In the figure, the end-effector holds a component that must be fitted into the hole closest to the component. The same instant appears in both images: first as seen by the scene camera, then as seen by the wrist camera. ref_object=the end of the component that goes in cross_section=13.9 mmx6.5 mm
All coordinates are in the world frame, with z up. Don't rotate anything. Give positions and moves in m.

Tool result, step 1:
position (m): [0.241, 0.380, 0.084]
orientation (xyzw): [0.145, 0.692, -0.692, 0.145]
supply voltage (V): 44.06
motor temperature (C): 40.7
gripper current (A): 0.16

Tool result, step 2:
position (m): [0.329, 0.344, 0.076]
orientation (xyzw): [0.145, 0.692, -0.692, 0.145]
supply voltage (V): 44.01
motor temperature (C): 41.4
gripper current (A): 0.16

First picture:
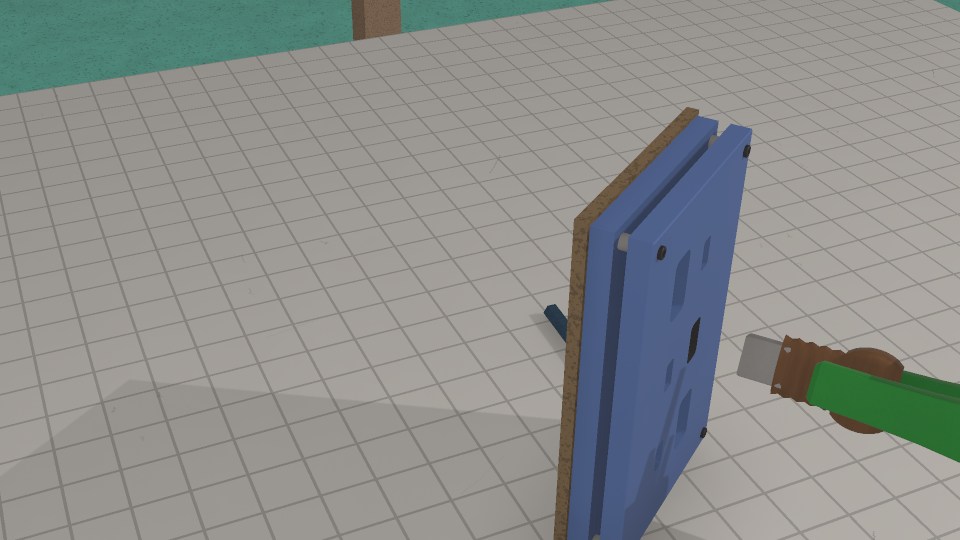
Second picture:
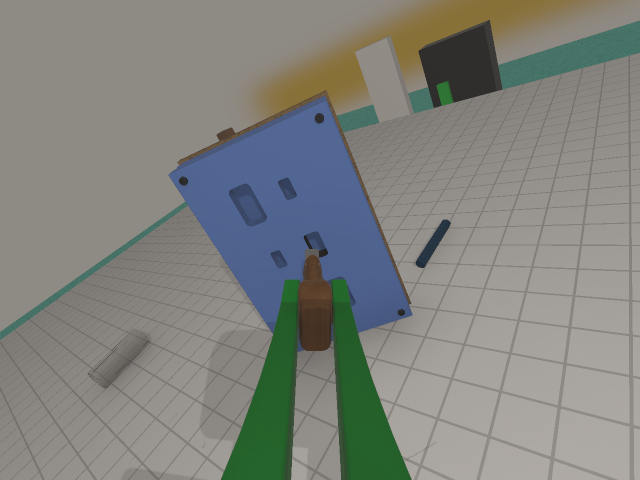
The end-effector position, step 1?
[0.241, 0.380, 0.084]

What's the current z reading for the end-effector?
0.076
